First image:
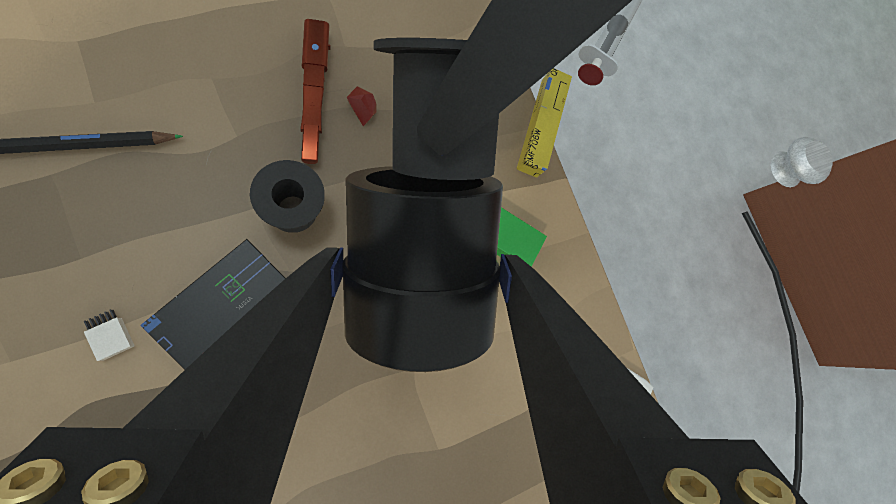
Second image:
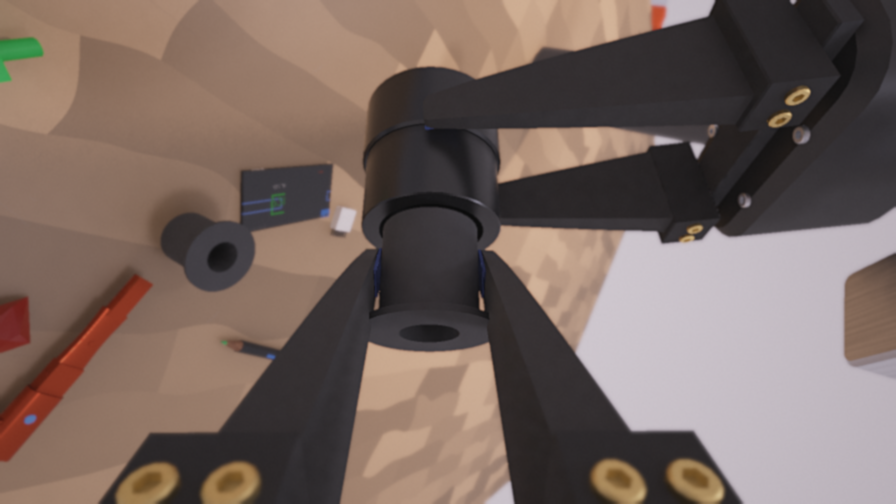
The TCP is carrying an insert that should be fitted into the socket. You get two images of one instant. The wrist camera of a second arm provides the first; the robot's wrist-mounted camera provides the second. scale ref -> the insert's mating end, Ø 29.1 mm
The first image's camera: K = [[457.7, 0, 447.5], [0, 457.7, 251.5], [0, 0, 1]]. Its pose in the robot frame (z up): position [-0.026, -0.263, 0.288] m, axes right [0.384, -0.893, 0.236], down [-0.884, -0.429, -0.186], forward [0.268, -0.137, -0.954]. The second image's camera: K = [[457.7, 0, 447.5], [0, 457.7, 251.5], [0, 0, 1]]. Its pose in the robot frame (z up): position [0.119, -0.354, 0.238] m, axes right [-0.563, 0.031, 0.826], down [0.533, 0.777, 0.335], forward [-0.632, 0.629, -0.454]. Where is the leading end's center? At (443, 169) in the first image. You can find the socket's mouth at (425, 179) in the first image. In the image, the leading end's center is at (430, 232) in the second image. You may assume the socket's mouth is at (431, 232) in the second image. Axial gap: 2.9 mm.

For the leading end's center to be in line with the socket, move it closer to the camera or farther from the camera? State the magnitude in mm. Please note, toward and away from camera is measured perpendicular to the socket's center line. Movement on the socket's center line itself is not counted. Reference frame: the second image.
5 mm farther

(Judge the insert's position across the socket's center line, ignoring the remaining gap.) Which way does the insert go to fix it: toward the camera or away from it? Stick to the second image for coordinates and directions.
Away from the camera, 5 mm.

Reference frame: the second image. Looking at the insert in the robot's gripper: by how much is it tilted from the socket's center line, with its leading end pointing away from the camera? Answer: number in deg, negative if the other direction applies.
0.0

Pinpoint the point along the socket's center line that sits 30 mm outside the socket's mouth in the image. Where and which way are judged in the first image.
(429, 67)

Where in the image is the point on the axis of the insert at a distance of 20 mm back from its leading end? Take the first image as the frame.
(446, 96)

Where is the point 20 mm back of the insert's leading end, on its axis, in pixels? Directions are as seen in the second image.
(429, 292)

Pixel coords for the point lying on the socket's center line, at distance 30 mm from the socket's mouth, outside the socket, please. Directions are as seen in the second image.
(430, 321)

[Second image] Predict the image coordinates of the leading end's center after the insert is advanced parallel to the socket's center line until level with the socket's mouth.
(430, 224)

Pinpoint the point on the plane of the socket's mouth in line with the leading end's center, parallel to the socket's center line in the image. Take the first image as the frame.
(442, 179)
